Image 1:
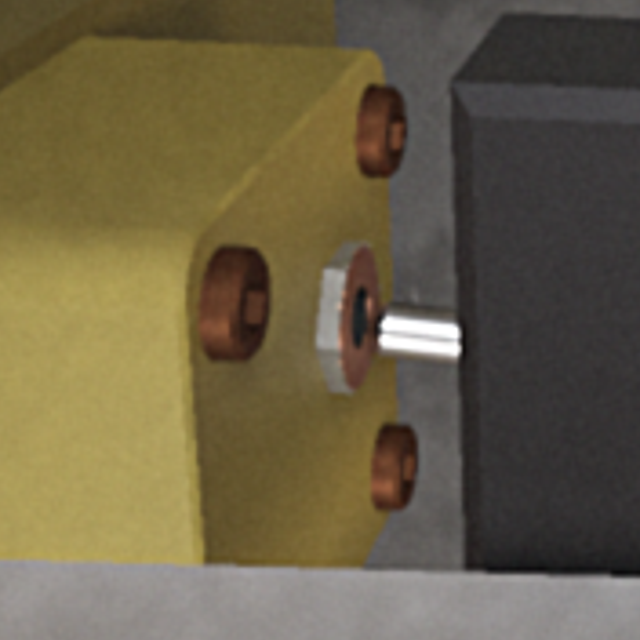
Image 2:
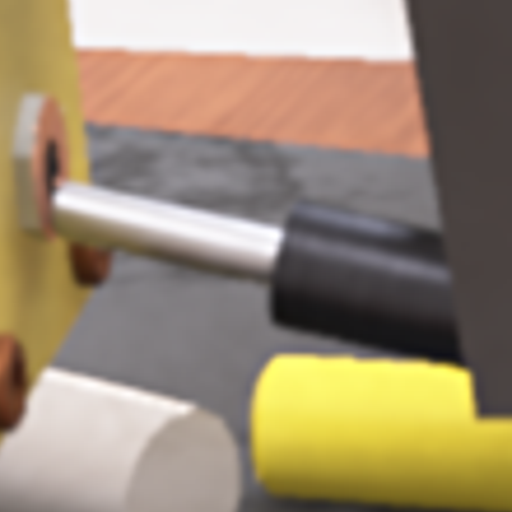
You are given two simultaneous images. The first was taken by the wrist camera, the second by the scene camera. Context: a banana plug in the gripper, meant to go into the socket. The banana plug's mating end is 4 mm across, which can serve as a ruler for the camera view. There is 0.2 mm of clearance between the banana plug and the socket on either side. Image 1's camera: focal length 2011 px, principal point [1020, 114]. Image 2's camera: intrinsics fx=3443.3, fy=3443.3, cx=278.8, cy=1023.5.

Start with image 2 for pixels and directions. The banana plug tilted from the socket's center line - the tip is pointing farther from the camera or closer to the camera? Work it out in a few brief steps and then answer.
If it were straight, the banana plug would be seen about 75° from end-on
It's seen about 70° from end-on
Its back end leans 75 - 70 = 5° closer to the camera, so its tip points farther from the camera
Answer: farther
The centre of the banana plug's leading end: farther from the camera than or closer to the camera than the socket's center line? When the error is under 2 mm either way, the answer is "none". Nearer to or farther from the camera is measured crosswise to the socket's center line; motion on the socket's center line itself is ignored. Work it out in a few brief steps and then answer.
Image 2: tip at [55, 208], socket at [51, 169]
Image 1: tip at [375, 327], socket at [359, 317]
Let g be the gap along the axis, d the offset away from image 2's camera, and s the offset downward in image 2
s ≈ 2.7 mm
In image 2 it looks 0.2 mm out along the axis: 0.97 g + 0.25 d = 0.2
In image 1 it looks 0.7 mm across the axis (down is positive): -1.0 d - 0.08 s = 0.7
Solving: g = 0.4 mm, d = -0.9 mm
Answer: none
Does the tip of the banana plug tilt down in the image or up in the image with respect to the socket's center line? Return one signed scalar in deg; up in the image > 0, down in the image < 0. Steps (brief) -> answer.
Tip at [55, 208]
20 mm back along its center line: [317, 269]
If it were straight, that would be at [330, 207]
The difference has a component of 62.0 px down in the image
At about 14.57 px/mm, that's 62.0 / 14.57 = 4.3 mm
Its back end leans asin(4.3 / 20) = 12° that way, so its tip points up in the image
Answer: 12
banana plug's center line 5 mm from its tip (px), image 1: [447, 335]
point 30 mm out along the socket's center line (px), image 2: [466, 166]
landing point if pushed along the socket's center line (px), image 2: [49, 208]
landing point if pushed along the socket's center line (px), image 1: [369, 326]
